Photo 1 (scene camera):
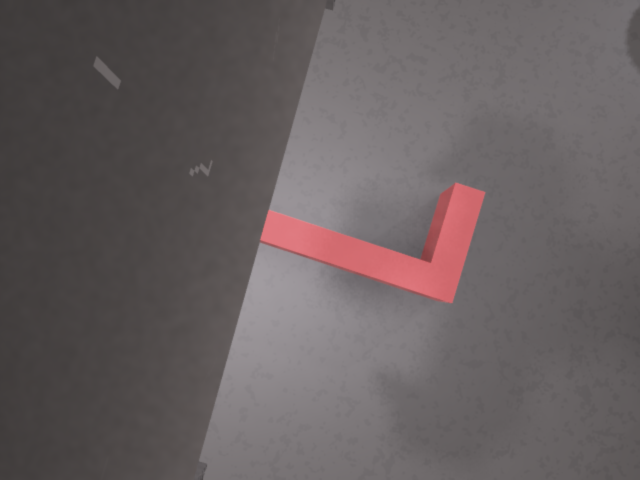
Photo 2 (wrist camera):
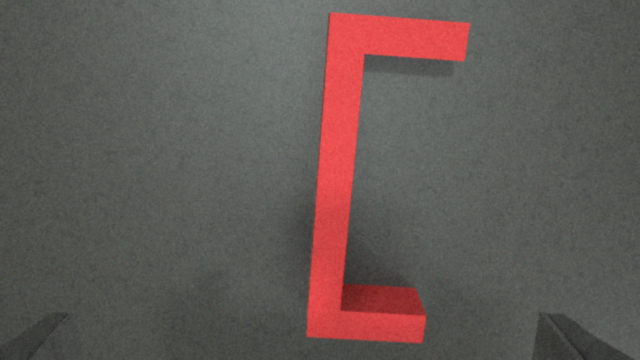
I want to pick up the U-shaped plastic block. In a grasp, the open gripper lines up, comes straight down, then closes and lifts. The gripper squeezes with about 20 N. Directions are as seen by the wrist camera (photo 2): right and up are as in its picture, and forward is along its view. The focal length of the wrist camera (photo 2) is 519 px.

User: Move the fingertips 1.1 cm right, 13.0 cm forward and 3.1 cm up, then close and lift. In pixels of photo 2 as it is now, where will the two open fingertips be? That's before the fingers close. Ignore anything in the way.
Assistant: (230, 190) and (444, 191)

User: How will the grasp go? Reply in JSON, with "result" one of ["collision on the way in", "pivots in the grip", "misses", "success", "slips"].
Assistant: {"result": "misses"}

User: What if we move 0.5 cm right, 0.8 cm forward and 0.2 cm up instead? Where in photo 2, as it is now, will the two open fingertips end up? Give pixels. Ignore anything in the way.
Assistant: (117, 322) and (542, 323)

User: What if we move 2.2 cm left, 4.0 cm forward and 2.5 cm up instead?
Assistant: (68, 215) and (407, 217)
